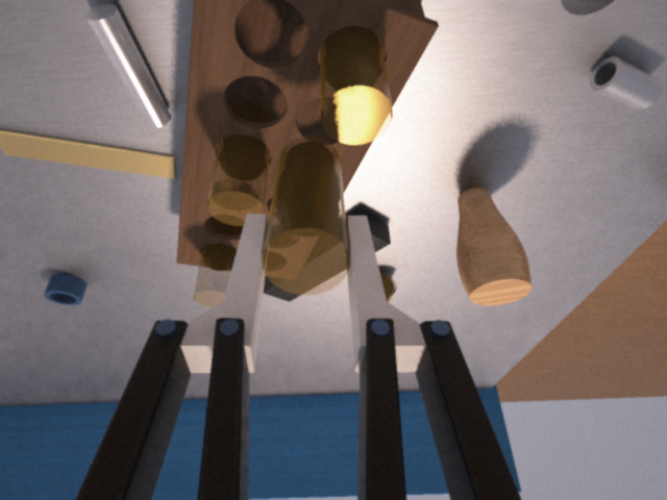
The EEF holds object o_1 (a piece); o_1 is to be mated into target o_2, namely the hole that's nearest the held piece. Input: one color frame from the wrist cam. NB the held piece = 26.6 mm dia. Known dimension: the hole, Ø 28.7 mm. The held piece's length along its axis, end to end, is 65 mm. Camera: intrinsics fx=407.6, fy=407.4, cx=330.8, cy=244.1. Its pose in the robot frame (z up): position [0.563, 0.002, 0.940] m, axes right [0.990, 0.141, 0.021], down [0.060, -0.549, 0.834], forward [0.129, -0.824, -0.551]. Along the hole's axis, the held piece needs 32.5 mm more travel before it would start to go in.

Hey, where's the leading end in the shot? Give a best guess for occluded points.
[309, 164]
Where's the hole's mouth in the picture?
[325, 122]
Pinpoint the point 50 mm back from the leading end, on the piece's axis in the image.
[307, 233]
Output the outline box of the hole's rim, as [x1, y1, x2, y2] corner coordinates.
[296, 97, 355, 144]
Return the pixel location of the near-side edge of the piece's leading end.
[309, 138]
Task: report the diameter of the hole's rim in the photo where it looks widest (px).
59 px
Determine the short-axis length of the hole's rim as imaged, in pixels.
47 px
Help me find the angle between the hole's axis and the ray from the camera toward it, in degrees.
40 deg
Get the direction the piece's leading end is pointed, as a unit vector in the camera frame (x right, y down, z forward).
[-0.02, -0.61, 0.79]
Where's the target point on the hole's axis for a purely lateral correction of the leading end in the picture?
[326, 172]
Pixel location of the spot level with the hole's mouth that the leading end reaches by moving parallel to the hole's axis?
[310, 114]
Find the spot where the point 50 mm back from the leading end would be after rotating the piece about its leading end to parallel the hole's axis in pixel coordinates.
[308, 265]
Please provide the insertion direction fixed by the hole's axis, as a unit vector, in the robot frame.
[0.00, 0.00, -1.00]
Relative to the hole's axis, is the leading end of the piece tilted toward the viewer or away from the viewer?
away
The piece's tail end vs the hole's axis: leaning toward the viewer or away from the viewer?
toward
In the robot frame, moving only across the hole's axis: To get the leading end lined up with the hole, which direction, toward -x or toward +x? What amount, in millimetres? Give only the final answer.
+x, 7.8 mm
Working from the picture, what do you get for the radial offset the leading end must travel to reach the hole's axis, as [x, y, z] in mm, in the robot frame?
[7.8, -3.5, 0.0]
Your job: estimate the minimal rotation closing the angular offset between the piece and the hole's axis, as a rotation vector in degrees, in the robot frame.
[19, 2, 0]
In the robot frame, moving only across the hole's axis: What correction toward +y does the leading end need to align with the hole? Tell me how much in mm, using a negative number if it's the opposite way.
-3.5
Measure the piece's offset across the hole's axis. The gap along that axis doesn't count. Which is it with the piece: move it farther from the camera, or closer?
Move it farther from the camera, 4.5 mm.
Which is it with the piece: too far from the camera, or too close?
Too close to the camera, 4.5 mm.
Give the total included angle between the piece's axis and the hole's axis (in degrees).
19 deg
